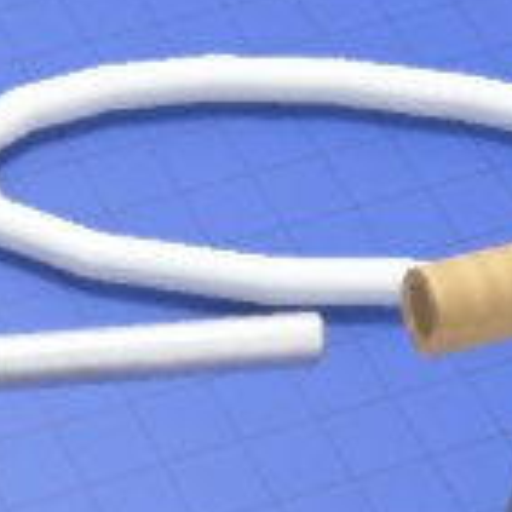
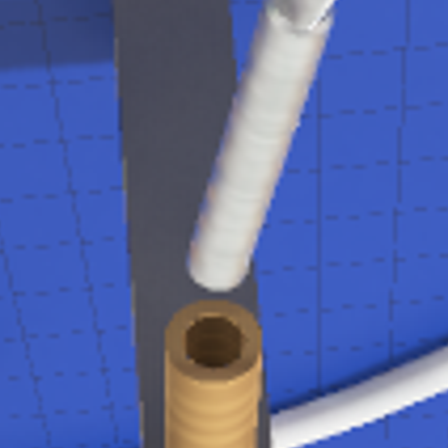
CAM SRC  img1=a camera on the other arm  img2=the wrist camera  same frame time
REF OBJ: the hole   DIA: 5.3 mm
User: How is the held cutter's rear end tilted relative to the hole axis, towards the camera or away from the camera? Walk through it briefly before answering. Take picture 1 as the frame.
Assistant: If it were straight, the held cutter would be seen about 70° from end-on
It's seen about 75° from end-on
Its rear end leans 75 - 70 = 5° away from the camera, so its leading end points towards the camera
Answer: away
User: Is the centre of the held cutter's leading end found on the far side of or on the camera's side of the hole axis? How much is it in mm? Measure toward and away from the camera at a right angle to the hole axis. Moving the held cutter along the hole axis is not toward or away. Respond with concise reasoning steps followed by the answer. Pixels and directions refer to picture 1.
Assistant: Picture 1: leading end at (319, 339), hole at (420, 312)
Picture 2: leading end at (215, 267), hole at (213, 340)
Let g be the gap along the axis, d the offset away from picture 1's camera, and s the offset downward in picture 1
s ≈ 0.4 mm
In picture 1 it looks 9.4 mm out along the axis: 0.92 g + 0.38 d = 9.4
In picture 2 it looks -0.1 mm across the axis (right is positive): 0.55 d - 0.84 s = -0.1
Solving: g = 10.0 mm, d = 0.4 mm
Answer: far side, 0.4 mm
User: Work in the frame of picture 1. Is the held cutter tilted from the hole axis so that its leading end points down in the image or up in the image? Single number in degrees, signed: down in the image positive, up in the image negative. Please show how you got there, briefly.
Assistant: Leading end at (319, 339)
20 mm back along its center line: (106, 355)
If it were straight, that would be at (115, 385)
The difference has a component of 31.0 px up in the image
At about 11.06 px/mm, that's 31.0 / 11.06 = 2.8 mm
Its rear end leans asin(2.8 / 20) = 8° that way, so its leading end points down in the image
Answer: 8
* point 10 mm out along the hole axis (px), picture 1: (320, 335)
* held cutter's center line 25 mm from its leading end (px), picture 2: (280, 65)
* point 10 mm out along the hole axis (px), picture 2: (215, 273)
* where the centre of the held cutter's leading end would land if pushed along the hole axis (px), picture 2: (213, 335)
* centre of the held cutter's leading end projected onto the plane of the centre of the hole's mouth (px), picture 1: (419, 316)
